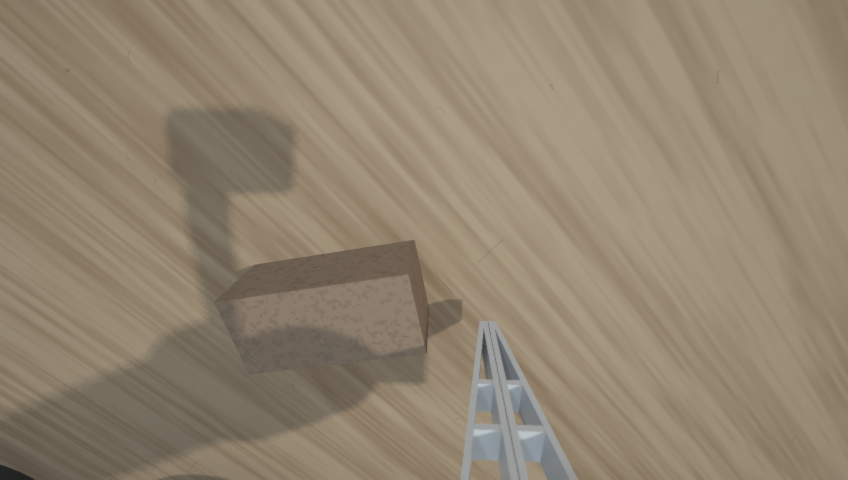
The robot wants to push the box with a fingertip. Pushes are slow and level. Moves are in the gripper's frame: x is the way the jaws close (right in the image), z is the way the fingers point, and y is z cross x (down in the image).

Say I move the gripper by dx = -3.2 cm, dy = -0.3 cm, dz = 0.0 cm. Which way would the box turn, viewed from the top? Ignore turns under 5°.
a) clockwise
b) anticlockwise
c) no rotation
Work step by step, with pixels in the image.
The push goes from (486, 332) to (396, 324).
In the image, it goes mostly left.
The center of mass is at (333, 305). Projected to the push's height, it's at (328, 316).
The push's line passes through the center of mass.
Pushing left, through the center of mass, slides it with almost no turn.
Answer: c

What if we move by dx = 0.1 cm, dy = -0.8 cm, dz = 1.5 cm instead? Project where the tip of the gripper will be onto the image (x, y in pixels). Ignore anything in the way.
(485, 290)
